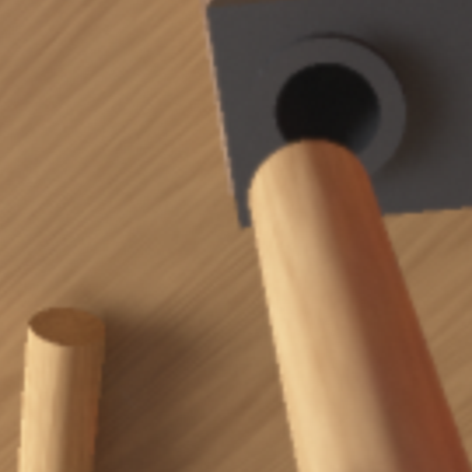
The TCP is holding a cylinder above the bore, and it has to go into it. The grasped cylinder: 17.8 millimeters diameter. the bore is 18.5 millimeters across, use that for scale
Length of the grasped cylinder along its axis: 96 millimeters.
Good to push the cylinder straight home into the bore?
Not yet. Swing the cylinder's back end 12° left and 3° closer to the camera, pivoting on its tip. Then push it straight in.
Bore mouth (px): (327, 113)
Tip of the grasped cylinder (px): (310, 195)
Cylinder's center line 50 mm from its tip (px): (363, 396)
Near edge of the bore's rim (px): (337, 63)
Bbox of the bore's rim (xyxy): [274, 62, 380, 163]
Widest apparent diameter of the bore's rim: 106 px
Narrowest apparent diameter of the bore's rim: 100 px
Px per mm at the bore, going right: 5.8
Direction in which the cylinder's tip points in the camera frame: [-0.19, -0.41, 0.89]
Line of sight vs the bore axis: 19°
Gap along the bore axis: 38.3 mm
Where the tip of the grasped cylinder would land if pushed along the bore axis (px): (327, 111)
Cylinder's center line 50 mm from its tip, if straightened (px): (276, 365)
